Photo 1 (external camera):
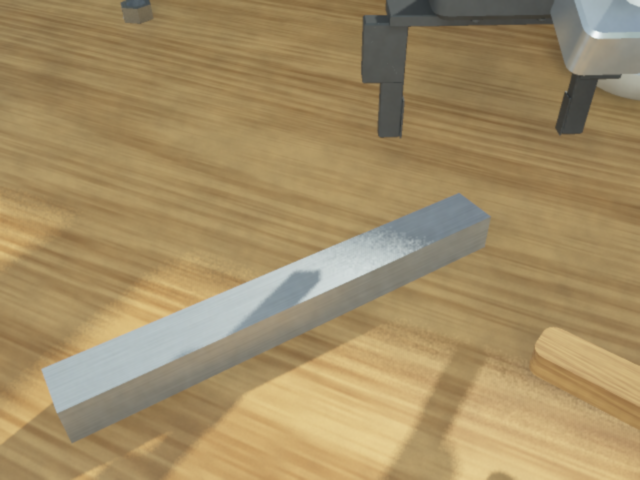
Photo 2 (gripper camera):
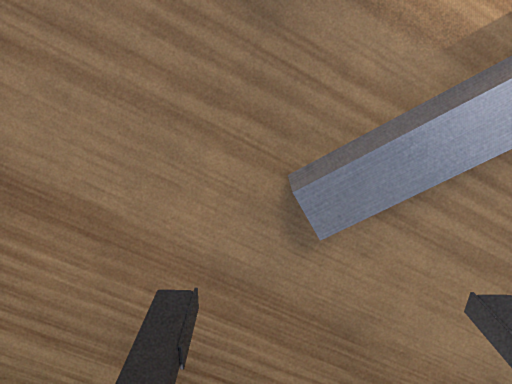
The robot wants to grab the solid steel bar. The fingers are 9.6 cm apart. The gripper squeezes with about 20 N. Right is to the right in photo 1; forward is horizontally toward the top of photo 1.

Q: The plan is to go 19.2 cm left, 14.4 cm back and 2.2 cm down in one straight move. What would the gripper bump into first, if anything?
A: Nothing
